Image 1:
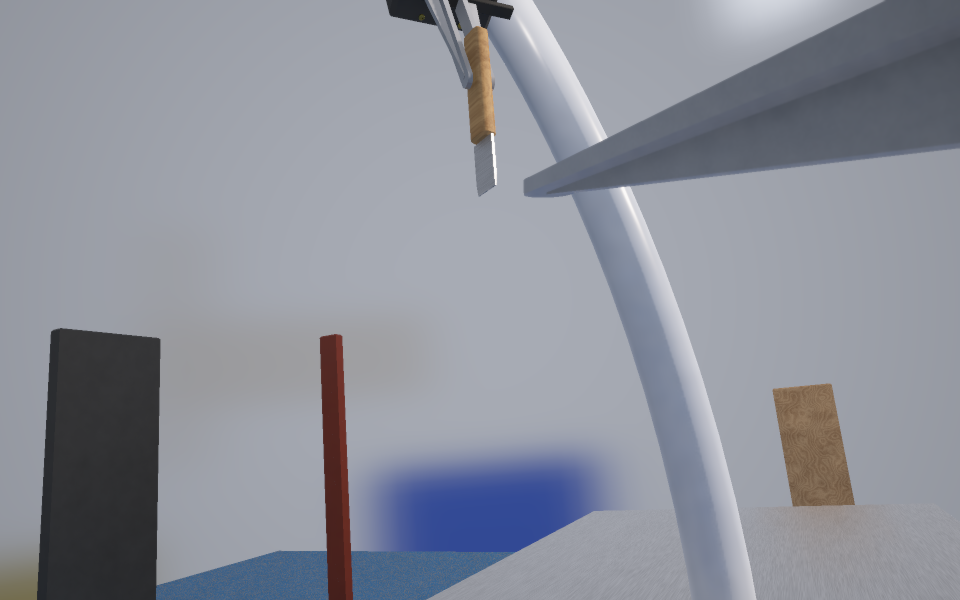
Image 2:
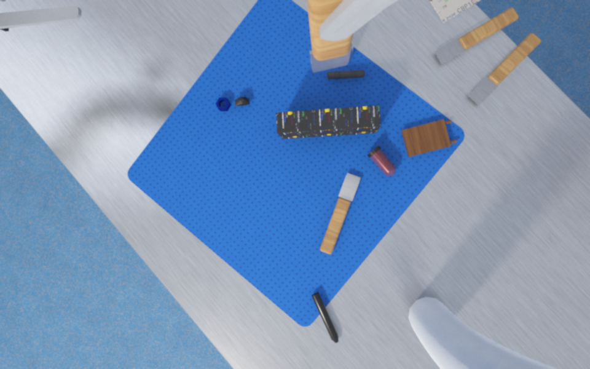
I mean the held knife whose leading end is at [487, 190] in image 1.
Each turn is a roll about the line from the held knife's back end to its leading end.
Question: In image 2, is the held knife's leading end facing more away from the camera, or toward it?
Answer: Away
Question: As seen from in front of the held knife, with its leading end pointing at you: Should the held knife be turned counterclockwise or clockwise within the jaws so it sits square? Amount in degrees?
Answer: 10 deg counterclockwise
